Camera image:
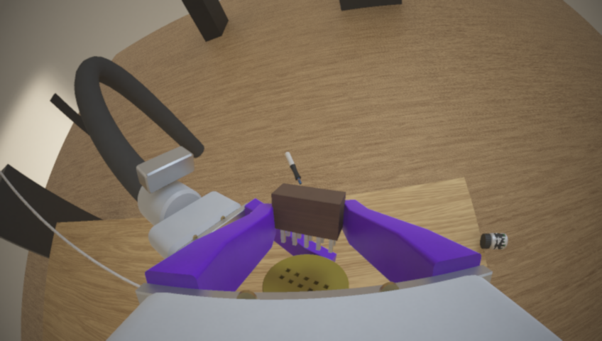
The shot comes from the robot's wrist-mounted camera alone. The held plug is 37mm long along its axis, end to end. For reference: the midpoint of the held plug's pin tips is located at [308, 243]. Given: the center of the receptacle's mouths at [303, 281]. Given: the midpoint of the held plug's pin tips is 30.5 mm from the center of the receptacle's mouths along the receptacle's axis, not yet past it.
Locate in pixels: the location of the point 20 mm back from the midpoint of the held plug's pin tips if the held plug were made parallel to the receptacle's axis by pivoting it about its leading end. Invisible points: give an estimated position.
[307, 218]

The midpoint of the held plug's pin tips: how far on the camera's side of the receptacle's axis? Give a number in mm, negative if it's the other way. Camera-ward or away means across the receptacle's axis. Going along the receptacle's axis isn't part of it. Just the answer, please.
-7

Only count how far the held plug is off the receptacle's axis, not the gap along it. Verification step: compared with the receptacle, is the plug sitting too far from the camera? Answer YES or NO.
YES

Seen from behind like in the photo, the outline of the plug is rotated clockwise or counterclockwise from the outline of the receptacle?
counterclockwise

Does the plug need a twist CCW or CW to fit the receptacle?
It needs a 12.4° twist CW.

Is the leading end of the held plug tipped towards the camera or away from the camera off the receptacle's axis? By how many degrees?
4.8° towards

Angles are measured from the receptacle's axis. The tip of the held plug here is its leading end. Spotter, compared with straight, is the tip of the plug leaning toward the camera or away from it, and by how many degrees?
Toward the camera, 4.8°

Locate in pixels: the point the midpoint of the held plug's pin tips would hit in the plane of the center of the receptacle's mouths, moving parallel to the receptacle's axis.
[309, 274]

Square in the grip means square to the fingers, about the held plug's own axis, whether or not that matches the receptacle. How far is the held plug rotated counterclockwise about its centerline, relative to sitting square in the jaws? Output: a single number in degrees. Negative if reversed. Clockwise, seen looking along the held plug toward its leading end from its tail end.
-20.7

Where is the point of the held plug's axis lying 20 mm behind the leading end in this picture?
[308, 217]

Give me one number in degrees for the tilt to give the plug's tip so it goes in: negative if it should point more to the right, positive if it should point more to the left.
-2.3°

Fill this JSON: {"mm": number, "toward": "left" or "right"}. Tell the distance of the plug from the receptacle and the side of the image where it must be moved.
{"mm": 5, "toward": "left"}
